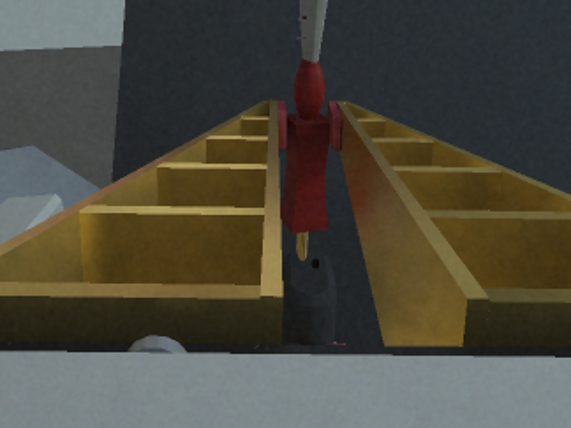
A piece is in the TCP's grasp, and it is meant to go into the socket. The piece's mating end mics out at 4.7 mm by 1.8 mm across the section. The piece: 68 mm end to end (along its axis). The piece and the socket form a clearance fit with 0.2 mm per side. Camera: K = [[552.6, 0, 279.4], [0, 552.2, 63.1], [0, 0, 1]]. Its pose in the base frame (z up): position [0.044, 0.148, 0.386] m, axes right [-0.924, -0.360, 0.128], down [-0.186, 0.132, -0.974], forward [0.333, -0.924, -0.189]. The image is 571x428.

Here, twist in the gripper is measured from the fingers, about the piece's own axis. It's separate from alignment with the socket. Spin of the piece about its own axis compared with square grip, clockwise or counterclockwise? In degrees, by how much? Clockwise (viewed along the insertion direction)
Unclear from this view: probably between 10° counterclockwise and 56° counterclockwise. I'd look again from closer, or from another side.
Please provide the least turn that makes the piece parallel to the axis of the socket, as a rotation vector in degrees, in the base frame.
[-2, 0, 0]
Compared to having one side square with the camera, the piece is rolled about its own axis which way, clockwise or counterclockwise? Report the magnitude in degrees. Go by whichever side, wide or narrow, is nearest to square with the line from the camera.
Hard to tell from this view: somewhere between 13° clockwise and 33° counterclockwise. I'd look again from closer, or from another side.
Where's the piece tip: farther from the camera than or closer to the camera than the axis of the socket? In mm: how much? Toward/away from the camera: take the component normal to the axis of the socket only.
closer, 15.3 mm
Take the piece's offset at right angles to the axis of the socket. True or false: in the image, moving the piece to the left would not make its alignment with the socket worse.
False
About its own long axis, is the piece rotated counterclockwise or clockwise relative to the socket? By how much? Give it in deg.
Unclear from this view: somewhere between 11° counterclockwise and 57° counterclockwise. I'd look again from closer, or from another side.
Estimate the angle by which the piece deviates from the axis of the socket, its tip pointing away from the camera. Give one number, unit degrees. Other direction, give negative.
-1
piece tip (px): [301, 258]
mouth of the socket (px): [315, 263]
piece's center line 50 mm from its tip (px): [309, 72]
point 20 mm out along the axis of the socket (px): [317, 199]
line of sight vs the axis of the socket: 59°
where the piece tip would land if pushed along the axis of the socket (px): [300, 293]
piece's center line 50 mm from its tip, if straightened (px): [307, 73]
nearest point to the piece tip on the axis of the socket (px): [316, 230]
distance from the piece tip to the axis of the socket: 15.8 mm
